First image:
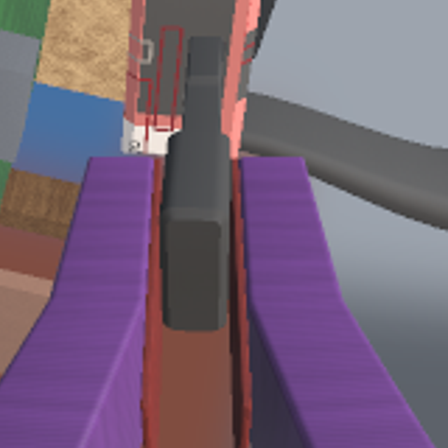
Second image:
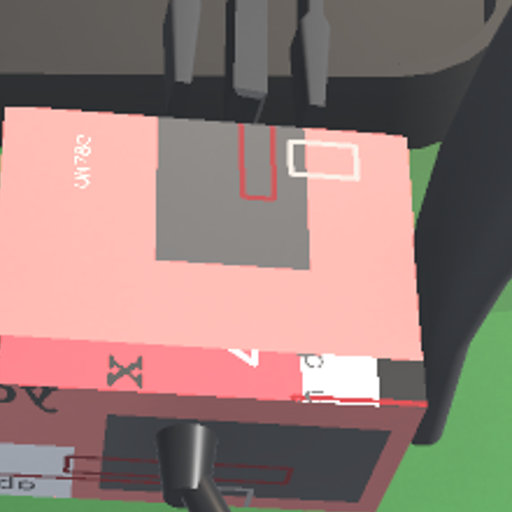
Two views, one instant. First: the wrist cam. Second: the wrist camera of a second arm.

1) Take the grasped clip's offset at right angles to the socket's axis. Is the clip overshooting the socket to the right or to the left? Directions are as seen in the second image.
right
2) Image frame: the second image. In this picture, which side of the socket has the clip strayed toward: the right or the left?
It has strayed toward the right.
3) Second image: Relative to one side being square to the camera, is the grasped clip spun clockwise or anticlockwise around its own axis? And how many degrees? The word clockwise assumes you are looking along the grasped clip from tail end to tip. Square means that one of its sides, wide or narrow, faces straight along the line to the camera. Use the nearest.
13° anticlockwise
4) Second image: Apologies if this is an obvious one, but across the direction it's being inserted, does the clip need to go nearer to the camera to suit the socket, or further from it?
nearer
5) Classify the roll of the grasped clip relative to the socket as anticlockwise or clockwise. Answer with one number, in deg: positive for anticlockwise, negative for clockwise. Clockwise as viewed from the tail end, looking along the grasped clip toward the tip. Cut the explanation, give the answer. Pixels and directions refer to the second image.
+5
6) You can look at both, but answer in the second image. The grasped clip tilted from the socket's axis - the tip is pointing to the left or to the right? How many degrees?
2° left
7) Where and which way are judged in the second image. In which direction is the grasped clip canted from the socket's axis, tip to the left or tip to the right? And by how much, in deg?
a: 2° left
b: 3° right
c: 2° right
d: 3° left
a
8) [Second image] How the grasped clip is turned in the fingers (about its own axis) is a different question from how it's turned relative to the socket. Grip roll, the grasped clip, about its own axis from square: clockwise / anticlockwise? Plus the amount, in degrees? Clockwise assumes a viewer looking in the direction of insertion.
0°
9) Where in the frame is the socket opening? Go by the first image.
(202, 83)
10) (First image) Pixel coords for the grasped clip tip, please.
(206, 78)
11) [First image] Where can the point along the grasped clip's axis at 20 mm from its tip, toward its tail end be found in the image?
(201, 159)
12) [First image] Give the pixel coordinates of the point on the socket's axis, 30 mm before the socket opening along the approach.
(204, 209)
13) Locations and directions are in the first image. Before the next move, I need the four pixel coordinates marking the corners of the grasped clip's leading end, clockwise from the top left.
(189, 35), (223, 36), (221, 119), (190, 118)
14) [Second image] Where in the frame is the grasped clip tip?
(244, 111)
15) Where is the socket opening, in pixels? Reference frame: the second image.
(187, 160)
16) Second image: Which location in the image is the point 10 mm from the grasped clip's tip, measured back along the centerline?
(246, 40)
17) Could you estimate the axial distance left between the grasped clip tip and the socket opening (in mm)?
6.9
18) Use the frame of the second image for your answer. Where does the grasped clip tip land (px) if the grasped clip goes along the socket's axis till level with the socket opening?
(245, 165)
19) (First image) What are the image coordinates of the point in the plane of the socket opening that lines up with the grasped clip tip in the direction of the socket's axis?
(205, 53)
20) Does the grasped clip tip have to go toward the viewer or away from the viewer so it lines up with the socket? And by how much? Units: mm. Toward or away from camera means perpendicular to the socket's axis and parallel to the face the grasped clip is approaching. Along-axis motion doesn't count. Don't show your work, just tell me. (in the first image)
5.9 mm away
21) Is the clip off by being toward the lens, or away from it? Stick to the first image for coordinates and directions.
Toward the lens, 5.9 mm.
